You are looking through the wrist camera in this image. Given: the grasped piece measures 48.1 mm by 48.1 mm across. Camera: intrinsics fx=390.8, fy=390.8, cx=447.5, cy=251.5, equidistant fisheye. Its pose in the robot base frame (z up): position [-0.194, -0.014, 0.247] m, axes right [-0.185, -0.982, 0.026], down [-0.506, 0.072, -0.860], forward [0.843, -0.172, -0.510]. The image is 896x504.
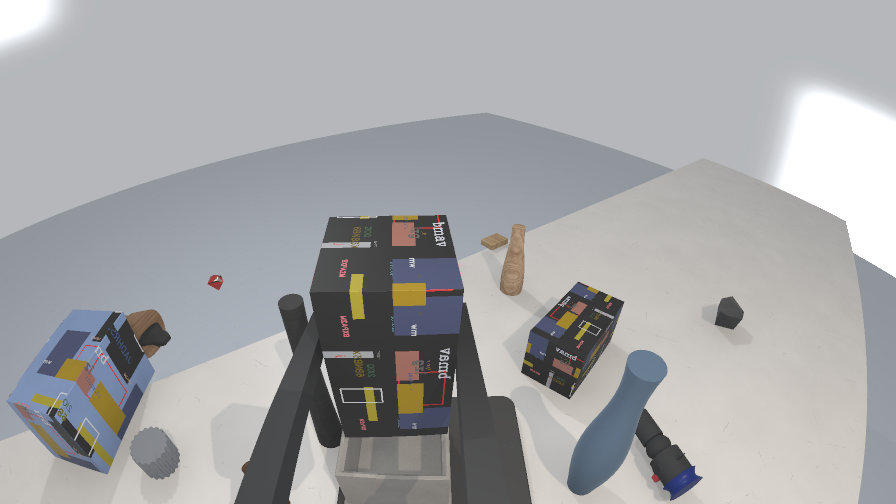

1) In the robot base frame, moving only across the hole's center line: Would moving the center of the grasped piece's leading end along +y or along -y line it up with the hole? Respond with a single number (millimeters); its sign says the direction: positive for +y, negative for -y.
2.2

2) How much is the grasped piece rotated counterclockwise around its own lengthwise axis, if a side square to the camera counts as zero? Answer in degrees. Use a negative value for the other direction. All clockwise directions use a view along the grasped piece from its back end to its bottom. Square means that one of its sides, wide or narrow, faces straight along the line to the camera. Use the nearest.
-2

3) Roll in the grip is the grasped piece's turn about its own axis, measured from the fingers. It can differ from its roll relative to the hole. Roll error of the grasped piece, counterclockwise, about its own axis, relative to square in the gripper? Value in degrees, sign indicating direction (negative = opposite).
5

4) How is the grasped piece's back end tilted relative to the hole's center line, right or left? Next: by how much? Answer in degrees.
1 deg right

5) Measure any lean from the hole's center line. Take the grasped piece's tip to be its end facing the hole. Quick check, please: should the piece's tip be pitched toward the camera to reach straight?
Yes

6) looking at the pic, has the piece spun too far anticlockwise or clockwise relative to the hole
anticlockwise

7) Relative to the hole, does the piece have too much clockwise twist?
No.

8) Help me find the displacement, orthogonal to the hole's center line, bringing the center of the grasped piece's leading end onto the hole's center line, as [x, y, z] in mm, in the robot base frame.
[-1.9, 2.2, 0.0]

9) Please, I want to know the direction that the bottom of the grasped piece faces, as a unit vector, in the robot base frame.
[0.06, 0.02, -1.00]

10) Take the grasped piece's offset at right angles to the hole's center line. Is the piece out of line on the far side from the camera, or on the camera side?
On the far side from the camera, 1.9 mm.

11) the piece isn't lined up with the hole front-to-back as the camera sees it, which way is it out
back, away from the camera

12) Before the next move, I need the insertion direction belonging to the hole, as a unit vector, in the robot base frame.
[0.00, 0.00, -1.00]

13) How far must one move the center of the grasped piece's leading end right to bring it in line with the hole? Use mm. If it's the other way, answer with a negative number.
-2.2
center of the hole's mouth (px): (394,431)
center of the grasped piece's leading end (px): (394,395)
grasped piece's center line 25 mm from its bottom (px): (392,364)
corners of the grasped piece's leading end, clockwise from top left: (349,361), (437,358), (447,434), (345,437)
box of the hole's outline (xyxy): [342, 394, 442, 472]
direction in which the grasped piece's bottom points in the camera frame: [-0.06, 0.83, 0.55]
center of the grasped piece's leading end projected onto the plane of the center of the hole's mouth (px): (398,428)
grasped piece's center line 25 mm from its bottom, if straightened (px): (391,362)
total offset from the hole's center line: 2.9 mm
